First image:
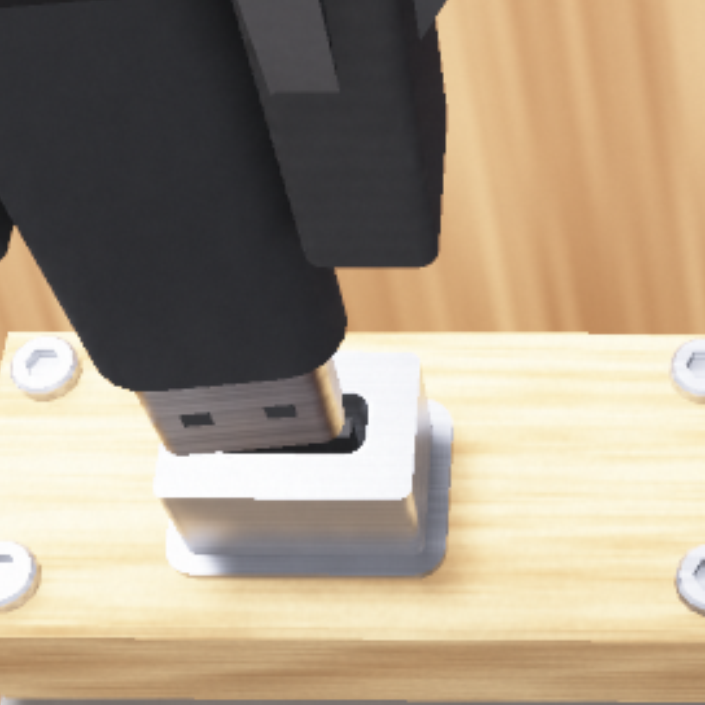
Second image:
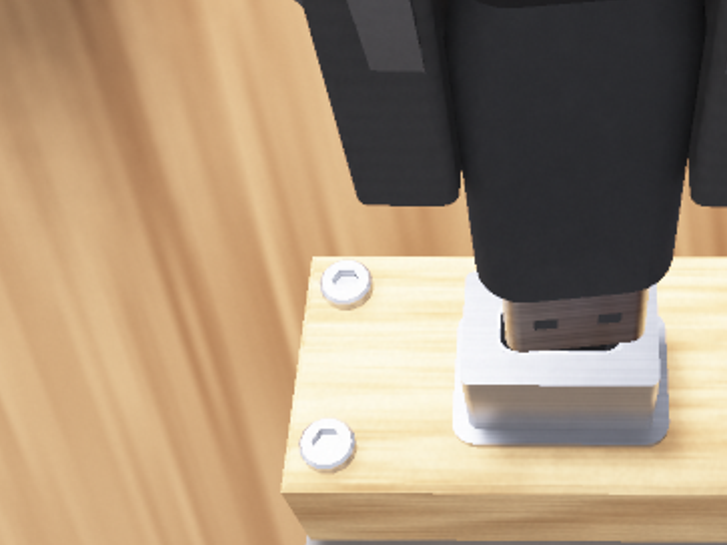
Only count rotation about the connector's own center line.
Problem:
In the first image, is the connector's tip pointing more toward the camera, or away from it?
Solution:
Away

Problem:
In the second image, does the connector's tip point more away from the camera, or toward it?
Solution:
Away

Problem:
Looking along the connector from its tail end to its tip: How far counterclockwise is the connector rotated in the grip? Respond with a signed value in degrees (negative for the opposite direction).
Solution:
7
